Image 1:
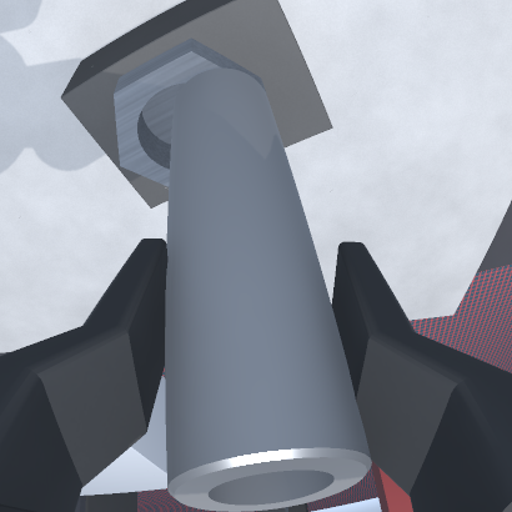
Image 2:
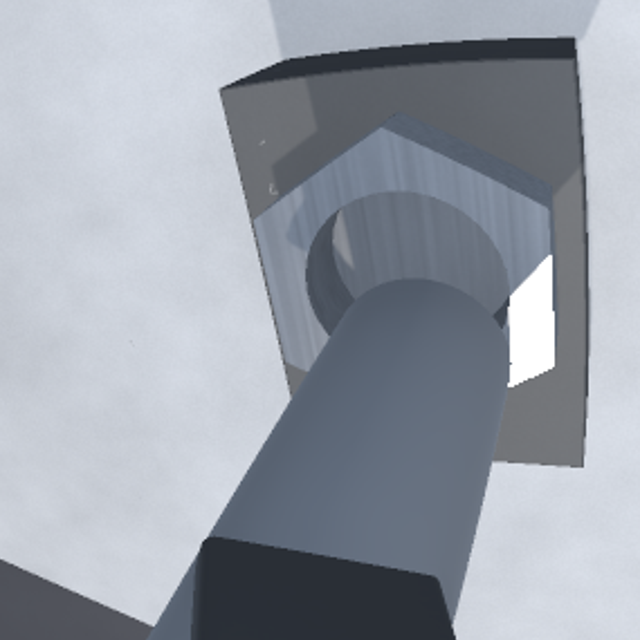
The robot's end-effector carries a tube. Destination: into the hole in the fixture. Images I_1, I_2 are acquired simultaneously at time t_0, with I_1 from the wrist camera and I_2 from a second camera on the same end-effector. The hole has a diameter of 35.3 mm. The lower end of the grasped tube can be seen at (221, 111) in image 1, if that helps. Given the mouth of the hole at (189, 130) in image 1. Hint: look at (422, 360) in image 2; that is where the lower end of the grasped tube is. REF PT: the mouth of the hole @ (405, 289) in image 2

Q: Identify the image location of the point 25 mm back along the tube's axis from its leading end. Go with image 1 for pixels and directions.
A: (226, 151)

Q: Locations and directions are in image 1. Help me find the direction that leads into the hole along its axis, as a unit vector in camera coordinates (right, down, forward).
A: [-0.11, -0.76, 0.65]

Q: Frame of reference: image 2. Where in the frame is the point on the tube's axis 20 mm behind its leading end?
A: (397, 420)

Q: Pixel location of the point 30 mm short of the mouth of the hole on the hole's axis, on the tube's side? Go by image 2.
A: (361, 373)

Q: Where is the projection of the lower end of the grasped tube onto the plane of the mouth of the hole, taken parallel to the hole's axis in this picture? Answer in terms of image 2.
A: (424, 355)

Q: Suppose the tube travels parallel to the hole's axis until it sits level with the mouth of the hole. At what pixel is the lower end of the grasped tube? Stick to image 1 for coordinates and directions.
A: (221, 109)

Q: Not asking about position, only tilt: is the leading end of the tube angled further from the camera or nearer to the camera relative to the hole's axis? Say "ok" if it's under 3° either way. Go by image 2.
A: ok

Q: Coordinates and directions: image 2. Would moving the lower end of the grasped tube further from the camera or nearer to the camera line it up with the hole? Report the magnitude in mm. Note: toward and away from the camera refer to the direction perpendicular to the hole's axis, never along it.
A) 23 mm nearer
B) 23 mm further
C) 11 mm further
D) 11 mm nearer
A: D

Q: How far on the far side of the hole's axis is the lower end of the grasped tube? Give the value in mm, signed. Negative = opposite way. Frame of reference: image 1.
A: -7

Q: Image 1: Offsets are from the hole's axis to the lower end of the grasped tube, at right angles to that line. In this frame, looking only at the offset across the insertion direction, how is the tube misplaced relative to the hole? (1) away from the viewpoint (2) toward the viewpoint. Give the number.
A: 2

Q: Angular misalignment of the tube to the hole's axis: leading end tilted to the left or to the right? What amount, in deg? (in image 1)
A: 0°
